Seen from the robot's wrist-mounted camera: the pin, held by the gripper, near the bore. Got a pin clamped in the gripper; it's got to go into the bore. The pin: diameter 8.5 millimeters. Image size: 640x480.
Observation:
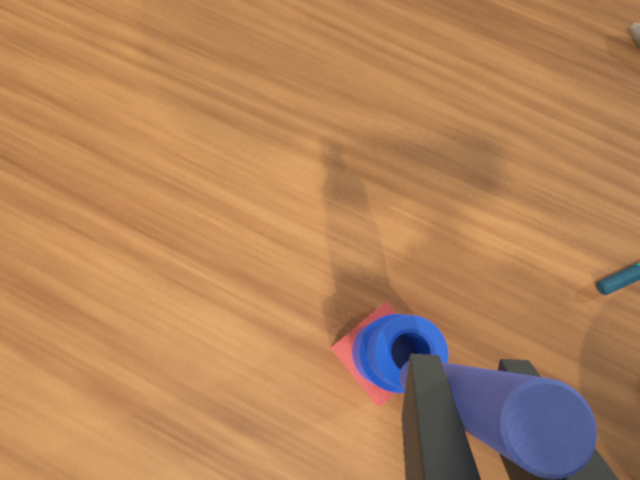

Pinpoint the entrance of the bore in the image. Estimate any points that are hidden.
(411, 352)
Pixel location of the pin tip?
(417, 377)
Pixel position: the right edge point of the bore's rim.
(431, 352)
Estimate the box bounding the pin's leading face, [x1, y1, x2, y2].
[401, 360, 434, 395]
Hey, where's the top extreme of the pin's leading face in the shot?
(417, 360)
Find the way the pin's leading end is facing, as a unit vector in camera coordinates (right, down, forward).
[0.03, 0.22, 0.97]
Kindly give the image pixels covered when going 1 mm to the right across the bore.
4.1
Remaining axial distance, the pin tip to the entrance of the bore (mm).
Can't tell exactly from nearly end-on: about 0 to 10 mm. A side view would settle it.
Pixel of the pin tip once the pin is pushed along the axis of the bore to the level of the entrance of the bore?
(411, 376)
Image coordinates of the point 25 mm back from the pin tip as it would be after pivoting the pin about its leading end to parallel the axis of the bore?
(446, 384)
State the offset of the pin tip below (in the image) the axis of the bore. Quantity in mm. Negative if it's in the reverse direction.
5.6
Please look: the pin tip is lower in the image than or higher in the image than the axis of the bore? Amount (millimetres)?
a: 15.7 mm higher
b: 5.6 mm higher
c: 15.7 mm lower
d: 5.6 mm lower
d
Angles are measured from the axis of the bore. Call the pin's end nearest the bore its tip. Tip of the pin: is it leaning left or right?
Right.
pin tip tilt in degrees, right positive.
1.6
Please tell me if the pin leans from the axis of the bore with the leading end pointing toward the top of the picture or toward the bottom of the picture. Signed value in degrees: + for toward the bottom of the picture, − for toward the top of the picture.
-1.0
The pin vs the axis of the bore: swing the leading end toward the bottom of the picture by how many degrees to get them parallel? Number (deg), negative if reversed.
1.0
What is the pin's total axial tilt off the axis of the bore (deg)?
1.9
